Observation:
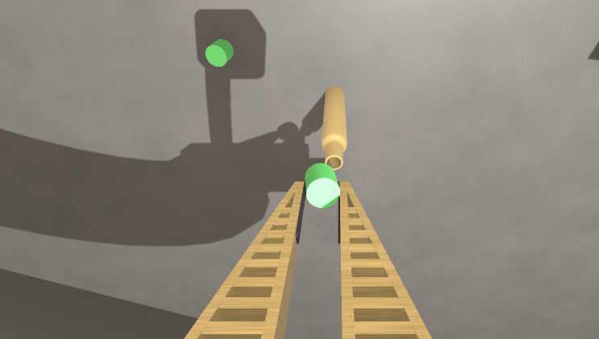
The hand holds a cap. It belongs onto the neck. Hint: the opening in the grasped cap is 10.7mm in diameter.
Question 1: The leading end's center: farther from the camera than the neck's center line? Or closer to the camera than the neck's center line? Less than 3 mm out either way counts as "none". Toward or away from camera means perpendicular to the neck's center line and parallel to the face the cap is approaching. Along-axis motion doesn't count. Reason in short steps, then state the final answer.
Leading end at (320, 176), neck at (333, 162)
Gap along the axis ≈ 22.9 mm
Pushed straight on, it lands at (322, 150)
Its miss has a component of 12.0 px closer to the camera
Scale that way ≈ 1.48 px/mm
Offset = 12.0 / 1.48 = 8.1 mm
Answer: Closer
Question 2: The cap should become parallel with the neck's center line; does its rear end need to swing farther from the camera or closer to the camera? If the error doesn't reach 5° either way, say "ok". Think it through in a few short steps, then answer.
Leading end at (320, 176)
10 mm back along its center line: (321, 186)
If it were straight, that would be at (319, 190)
The difference has a component of 4.1 px closer to the camera
At about 1.65 px/mm, that's 4.1 / 1.65 = 2.5 mm
Its rear end leans asin(2.5 / 10) = 14° that way, so its leading end points farther from the camera
Answer: Farther
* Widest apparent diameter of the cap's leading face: 30 px
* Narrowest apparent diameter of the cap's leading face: 27 px
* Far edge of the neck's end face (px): (333, 170)
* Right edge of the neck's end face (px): (343, 163)
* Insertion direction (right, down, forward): [0.00, -0.64, 0.77]
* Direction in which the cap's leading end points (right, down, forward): [-0.14, -0.42, 0.90]
